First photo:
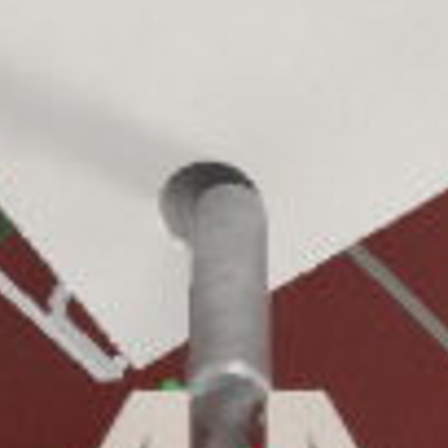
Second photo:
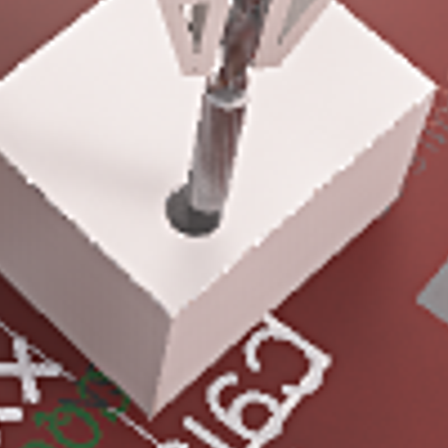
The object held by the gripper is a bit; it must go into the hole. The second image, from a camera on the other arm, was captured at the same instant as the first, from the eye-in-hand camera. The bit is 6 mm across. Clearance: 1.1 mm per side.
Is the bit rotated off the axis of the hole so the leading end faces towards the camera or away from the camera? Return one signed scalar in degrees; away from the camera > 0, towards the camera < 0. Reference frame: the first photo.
2

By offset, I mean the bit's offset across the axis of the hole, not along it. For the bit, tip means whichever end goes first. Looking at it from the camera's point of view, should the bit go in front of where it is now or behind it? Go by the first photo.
behind

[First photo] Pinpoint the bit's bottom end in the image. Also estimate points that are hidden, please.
(229, 213)

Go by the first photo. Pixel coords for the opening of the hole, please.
(208, 206)

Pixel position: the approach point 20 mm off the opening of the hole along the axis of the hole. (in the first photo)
(206, 343)

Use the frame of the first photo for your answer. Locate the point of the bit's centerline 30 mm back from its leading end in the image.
(229, 420)

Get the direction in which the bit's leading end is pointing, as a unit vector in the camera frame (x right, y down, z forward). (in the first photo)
[0.00, -0.38, 0.92]

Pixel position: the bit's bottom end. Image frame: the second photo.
(206, 195)

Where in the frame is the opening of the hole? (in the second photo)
(194, 210)

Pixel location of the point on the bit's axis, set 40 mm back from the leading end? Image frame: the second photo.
(237, 34)

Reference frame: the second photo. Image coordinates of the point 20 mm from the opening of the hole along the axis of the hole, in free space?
(209, 139)

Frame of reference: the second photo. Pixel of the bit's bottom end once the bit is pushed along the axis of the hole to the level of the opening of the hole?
(204, 203)

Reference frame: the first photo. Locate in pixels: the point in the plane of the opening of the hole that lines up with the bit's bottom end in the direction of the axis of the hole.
(229, 198)

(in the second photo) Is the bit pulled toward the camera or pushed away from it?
pushed

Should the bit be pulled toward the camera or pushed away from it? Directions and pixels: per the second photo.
pulled

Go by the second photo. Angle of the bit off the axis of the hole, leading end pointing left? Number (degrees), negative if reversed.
-1

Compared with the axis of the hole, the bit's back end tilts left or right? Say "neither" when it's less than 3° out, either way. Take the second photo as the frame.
neither
